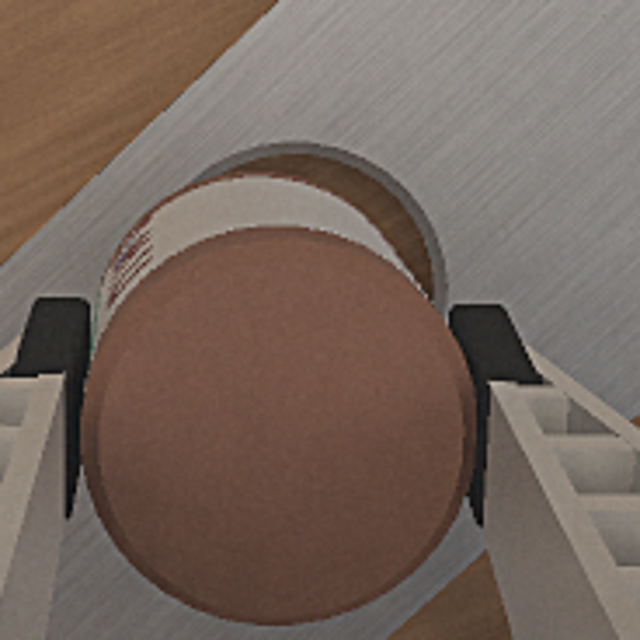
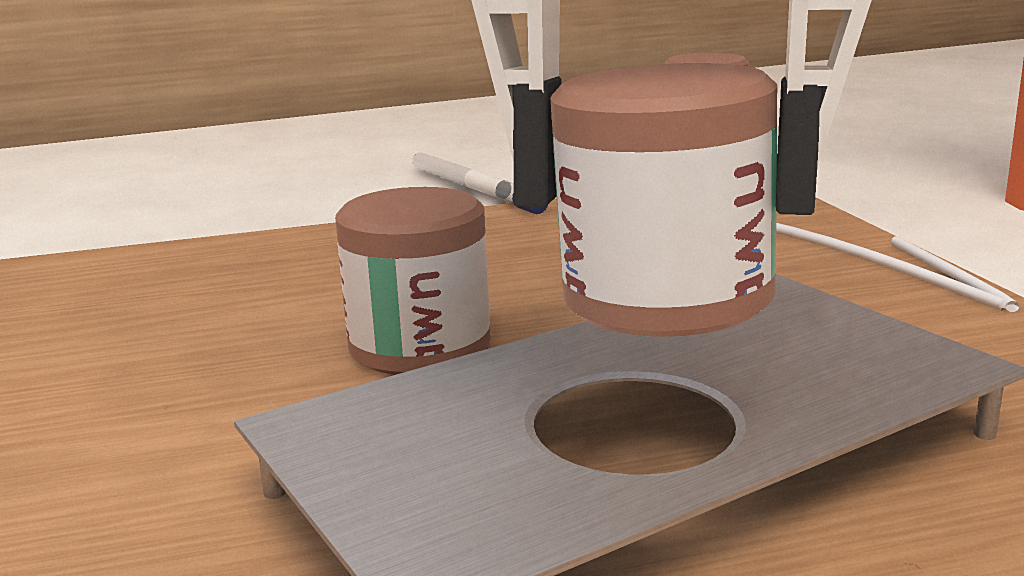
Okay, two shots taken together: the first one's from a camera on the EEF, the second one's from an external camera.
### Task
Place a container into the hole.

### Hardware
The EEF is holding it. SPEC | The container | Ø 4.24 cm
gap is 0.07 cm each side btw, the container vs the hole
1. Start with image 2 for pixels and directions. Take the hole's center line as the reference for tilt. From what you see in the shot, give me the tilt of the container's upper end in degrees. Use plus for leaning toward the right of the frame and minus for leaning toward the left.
-3°
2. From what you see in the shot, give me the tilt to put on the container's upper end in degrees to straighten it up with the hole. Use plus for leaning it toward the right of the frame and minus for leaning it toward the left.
3°
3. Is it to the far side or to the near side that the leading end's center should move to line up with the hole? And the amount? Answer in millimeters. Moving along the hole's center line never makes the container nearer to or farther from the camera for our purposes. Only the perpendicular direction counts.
4.4 mm to the far side
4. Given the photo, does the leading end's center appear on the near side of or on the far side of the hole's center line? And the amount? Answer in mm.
4.4 mm to the near side
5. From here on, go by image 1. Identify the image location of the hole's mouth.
(293, 294)
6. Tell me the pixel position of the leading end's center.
(252, 324)
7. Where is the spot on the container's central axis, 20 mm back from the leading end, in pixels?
(263, 370)
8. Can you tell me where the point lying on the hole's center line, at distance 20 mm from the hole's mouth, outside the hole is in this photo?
(300, 331)
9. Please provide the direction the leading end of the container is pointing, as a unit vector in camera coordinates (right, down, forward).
[-0.04, -0.13, 0.99]
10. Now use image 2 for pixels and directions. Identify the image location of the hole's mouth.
(633, 418)
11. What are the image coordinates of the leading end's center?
(668, 299)
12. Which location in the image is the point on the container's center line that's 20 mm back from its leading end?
(665, 204)
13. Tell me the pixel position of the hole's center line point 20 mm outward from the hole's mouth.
(634, 334)
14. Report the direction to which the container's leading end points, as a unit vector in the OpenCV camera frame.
[0.08, 0.94, 0.34]
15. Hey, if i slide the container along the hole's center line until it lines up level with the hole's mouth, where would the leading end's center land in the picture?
(665, 429)
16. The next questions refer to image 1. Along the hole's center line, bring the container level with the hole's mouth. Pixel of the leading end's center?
(247, 270)
